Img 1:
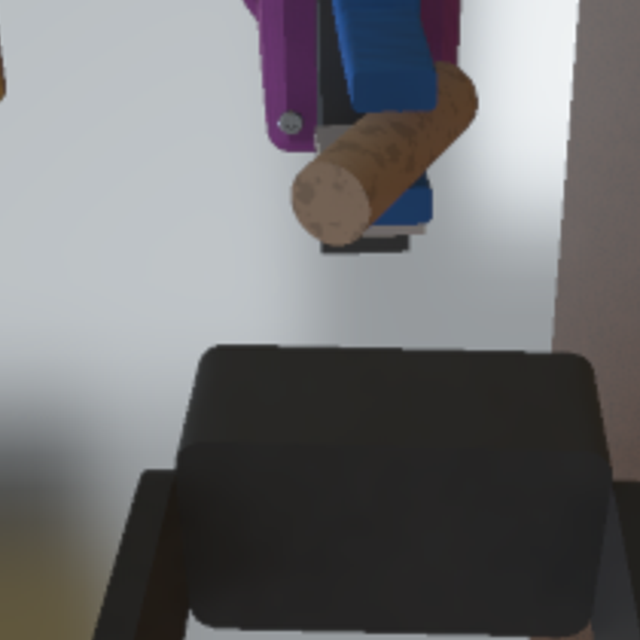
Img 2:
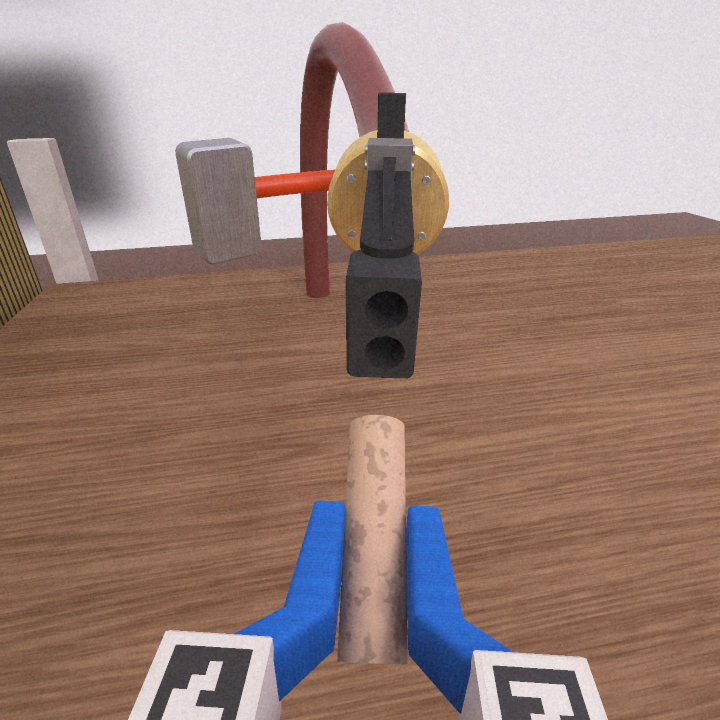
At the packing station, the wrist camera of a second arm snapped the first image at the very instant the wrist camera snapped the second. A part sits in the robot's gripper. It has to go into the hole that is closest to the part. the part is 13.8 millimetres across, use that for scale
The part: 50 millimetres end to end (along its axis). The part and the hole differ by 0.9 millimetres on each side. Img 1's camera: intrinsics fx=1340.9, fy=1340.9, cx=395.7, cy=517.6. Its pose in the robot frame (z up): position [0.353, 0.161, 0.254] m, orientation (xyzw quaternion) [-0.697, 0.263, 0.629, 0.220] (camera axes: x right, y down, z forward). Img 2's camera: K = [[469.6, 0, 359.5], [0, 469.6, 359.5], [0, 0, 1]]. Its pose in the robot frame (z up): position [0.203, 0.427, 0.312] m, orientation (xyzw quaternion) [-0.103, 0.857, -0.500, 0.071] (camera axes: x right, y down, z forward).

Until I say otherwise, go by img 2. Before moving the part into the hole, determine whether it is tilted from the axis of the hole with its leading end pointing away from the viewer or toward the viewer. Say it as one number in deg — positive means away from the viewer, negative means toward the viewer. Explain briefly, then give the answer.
If it were straight, the part would be seen about 44° from end-on
It's seen about 66° from end-on
Its back end leans 66 - 44 = 22° away from the viewer, so its leading end points toward the viewer
Answer: -22
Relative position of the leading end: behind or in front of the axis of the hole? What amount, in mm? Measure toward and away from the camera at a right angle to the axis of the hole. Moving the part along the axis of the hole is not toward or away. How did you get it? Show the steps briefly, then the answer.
Img 2: leading end at (377, 426), hole at (386, 310)
Img 1: leading end at (329, 204), hole at (321, 445)
Let g be the gap along the axis, d the offset away from img 2's camera, and s the offset to the right in img 2
s ≈ -1.7 mm
In img 2 it looks 29.1 mm out along the axis: 0.5 g + 0.87 d + 0.01 s = 29.1
In img 1 it looks -2.5 mm across the axis (right is positive): 1.0 d + 0.09 s = -2.5
Solving: g = 62.3 mm, d = -2.3 mm
Answer: In front, 2.3 mm
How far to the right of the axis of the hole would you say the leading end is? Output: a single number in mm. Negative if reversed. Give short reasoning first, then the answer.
Leading end at (377, 426), hole at (386, 310)
Gap along the axis ≈ 62.3 mm
Pushed straight in, it lands at (382, 304)
Its miss has a component of 4.7 px to the left
Scale that way ≈ 2.78 px/mm
Offset = 4.7 / 2.78 = 1.7 mm
Answer: -1.7
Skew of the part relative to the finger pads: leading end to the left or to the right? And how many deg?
Left, 1°
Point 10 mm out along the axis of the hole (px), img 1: (326, 400)
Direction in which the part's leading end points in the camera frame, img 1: [-0.38, 0.56, -0.73]
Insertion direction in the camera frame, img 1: [-0.02, 0.63, -0.78]
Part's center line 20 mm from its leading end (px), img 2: (375, 507)
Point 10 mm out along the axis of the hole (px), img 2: (386, 325)
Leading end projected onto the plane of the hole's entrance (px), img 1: (302, 434)
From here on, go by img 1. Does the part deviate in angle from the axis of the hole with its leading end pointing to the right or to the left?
Left
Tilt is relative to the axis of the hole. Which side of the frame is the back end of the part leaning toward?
Right
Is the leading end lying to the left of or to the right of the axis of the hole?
Left
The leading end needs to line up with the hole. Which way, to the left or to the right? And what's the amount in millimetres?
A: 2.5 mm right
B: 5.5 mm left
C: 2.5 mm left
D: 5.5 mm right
A
